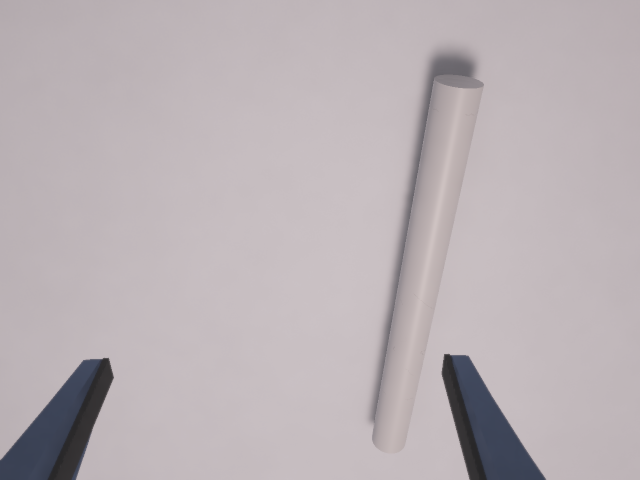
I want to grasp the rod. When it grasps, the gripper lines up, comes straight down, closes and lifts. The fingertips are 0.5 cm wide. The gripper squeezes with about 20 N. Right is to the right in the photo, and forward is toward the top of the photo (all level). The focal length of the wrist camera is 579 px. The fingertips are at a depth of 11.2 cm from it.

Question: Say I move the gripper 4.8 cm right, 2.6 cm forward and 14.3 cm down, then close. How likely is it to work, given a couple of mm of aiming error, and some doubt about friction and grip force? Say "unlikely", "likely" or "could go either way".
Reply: unlikely

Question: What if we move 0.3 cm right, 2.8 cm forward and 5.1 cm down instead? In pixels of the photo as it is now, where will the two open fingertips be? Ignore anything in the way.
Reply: (164, 137) and (426, 134)

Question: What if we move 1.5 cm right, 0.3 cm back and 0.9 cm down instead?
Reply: (200, 347) and (504, 344)

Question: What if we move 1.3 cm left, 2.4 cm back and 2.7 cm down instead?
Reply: (110, 362) and (361, 359)

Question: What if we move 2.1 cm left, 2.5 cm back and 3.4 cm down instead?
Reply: (87, 349) and (328, 346)

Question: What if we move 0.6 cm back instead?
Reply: (117, 389) and (439, 385)

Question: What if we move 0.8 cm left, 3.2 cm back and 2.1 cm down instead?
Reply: (129, 403) and (381, 400)
